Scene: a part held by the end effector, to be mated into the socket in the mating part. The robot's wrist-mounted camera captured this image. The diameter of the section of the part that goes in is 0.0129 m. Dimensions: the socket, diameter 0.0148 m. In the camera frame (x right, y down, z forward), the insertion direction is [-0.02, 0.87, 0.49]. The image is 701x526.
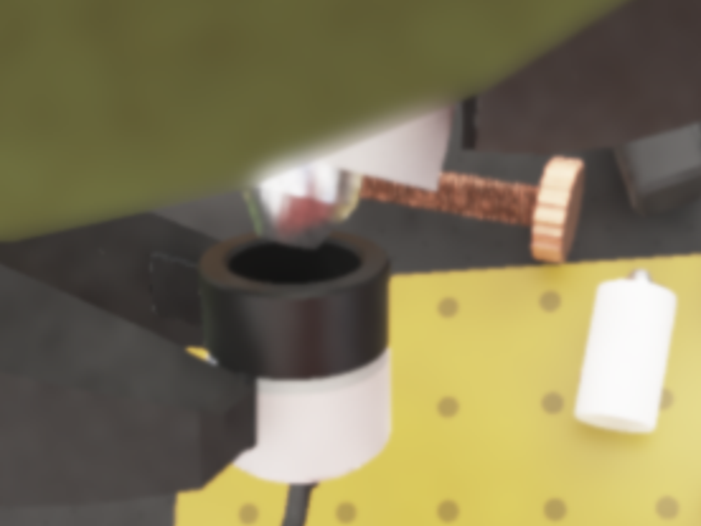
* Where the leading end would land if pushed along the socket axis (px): (287, 262)
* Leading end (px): (286, 241)
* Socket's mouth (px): (294, 257)
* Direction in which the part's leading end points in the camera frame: [-0.23, 0.95, 0.22]
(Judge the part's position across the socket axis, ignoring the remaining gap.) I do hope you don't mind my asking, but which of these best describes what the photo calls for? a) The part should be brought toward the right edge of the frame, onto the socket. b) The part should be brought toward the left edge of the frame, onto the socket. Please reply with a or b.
a
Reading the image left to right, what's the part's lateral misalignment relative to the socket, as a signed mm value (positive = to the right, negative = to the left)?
-1 mm
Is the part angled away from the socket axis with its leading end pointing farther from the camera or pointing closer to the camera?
Closer
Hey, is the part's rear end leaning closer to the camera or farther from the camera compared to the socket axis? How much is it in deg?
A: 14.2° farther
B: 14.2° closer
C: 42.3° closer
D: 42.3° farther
A
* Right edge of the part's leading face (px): (316, 247)
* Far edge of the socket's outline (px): (293, 236)
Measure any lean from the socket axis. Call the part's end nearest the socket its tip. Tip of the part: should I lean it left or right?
Right.
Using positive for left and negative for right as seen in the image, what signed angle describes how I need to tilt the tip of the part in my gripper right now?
-14.2°
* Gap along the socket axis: 2 mm
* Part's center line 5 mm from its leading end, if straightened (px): (284, 196)
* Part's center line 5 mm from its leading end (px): (296, 195)
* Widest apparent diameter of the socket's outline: 133 px
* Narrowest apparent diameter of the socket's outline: 47 px
